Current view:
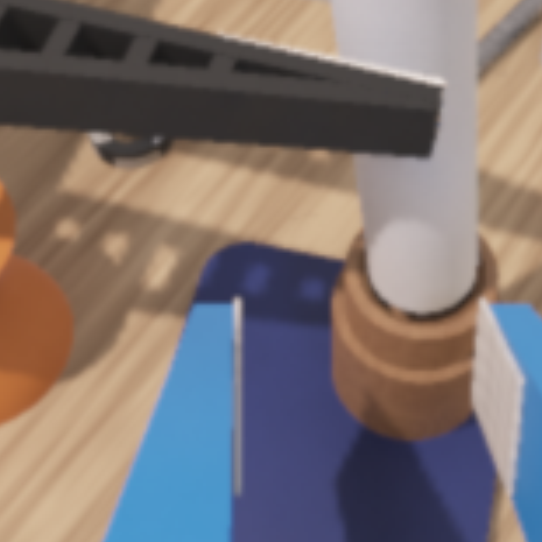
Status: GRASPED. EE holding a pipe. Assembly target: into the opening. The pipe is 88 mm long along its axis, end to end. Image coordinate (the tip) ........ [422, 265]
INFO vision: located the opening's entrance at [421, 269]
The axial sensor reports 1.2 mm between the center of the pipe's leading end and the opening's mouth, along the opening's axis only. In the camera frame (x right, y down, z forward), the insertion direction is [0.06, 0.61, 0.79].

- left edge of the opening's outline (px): [368, 260]
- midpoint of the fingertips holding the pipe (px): [457, 53]
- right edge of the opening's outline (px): [476, 278]
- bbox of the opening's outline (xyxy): [367, 224, 476, 317]
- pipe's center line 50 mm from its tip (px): [407, 64]
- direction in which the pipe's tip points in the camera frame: [0.17, 0.63, 0.76]
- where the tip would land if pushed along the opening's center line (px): [421, 269]
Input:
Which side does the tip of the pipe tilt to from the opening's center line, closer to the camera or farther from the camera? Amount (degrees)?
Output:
closer, 1°
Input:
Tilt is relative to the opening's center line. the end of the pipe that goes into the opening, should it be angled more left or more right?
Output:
left
